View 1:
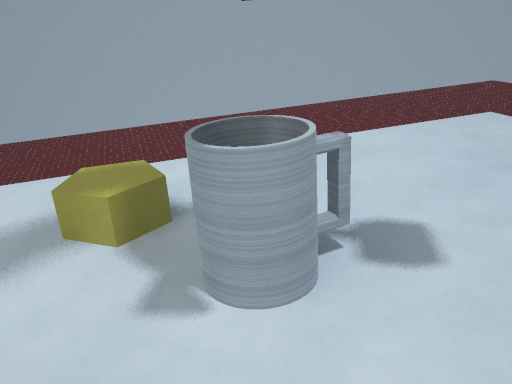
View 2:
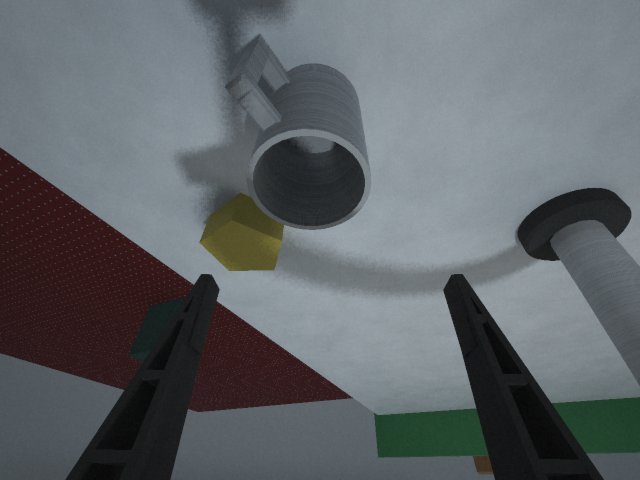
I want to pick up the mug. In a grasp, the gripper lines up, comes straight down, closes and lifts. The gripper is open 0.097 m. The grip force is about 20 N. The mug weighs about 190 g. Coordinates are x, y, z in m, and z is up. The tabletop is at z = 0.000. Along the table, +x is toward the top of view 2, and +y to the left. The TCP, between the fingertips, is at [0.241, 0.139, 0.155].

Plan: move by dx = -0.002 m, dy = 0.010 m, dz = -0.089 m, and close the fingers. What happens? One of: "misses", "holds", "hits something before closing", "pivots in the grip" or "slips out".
holds

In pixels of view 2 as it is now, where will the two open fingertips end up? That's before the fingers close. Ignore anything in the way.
[237, 164] and [392, 163]

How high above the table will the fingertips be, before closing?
0.066 m

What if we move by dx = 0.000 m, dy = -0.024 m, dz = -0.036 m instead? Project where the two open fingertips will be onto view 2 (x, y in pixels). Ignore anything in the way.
[281, 223] and [476, 222]

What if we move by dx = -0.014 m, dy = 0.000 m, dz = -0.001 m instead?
[224, 296] and [436, 297]

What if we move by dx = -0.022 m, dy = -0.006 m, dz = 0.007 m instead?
[238, 322] and [448, 323]
